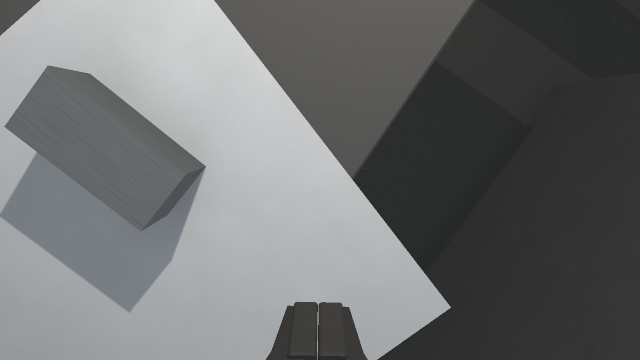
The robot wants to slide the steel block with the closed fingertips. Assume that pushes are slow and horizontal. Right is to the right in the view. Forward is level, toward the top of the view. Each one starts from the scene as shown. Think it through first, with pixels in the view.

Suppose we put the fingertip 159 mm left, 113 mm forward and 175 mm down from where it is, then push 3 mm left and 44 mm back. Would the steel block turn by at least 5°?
Center of mass: (114, 148)
Path: (80, 39) to (82, 107)
Looking along the push, its line passes 22 mm right of the center of mass.
Pushing on the right turns it counterclockwise.
Answer: Yes

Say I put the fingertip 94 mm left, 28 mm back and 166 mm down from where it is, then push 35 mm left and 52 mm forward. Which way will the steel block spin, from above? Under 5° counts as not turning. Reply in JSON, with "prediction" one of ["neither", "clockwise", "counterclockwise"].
Center of mass: (114, 148)
Path: (184, 248) to (128, 172)
Looking along the push, its line passes 1 mm right of the center of mass.
That leaves almost no lever to turn it.
Answer: {"prediction": "neither"}

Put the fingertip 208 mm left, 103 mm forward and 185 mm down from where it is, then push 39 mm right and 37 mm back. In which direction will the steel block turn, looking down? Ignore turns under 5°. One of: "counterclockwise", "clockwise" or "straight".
Center of mass: (114, 148)
Path: (18, 56) to (79, 110)
The line of the push goes through the center of mass.
That leaves almost no lever to turn it.
Answer: straight

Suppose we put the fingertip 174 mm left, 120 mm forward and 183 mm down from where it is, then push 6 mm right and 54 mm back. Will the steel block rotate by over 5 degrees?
Center of mass: (114, 148)
Path: (63, 29) to (79, 110)
Looking along the push, its line passes 24 mm right of the center of mass.
Pushing on the right turns it counterclockwise.
Answer: Yes.

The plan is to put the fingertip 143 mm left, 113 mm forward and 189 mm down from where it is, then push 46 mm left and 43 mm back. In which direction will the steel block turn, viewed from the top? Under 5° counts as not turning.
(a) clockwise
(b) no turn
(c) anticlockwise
Center of mass: (114, 148)
Path: (114, 42) to (54, 105)
Looking along the push, its line passes 54 mm right of the center of mass.
Pushing on the right turns it counterclockwise.
Answer: c

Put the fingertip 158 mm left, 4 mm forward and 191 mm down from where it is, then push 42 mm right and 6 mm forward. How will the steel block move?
Center of mass: (114, 148)
Path: (105, 195) to (162, 188)
Looking along the push, its line passes 34 mm right of the center of mass.
Pushing on the right turns it counterclockwise.
Answer: It slides, and turns counterclockwise by about 25° (seen from above).
